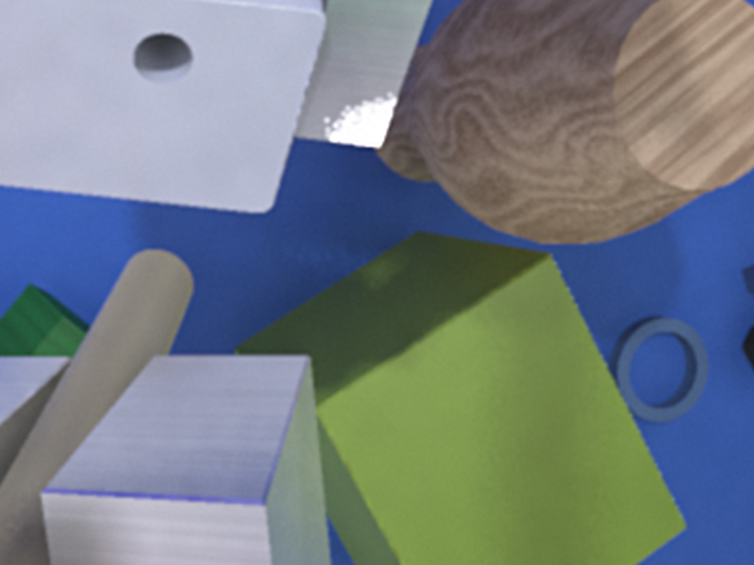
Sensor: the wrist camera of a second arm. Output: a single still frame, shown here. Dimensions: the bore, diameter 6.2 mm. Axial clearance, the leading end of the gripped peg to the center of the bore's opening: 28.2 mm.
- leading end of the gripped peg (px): (158, 281)
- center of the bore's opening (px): (162, 58)
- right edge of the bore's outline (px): (192, 60)
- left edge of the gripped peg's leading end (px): (124, 275)
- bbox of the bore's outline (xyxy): [132, 33, 192, 83]
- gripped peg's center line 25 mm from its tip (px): (45, 516)
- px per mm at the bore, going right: 9.8
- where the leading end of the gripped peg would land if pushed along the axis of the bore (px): (168, 74)
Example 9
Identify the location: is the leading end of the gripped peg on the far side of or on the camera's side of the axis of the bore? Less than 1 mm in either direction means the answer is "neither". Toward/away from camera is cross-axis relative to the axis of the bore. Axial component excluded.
far side
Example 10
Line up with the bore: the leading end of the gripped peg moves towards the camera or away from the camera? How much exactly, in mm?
towards, 1.9 mm
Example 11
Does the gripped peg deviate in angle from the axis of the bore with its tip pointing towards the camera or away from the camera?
away
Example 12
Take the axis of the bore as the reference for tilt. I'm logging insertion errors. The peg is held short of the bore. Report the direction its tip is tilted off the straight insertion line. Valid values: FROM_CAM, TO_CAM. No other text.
FROM_CAM
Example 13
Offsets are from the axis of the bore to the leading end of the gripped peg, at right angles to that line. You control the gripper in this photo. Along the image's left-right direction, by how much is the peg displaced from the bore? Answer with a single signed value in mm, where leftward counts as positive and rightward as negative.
-0.6 mm
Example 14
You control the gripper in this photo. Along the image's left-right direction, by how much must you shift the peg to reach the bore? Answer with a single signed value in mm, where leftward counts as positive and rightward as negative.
+0.6 mm
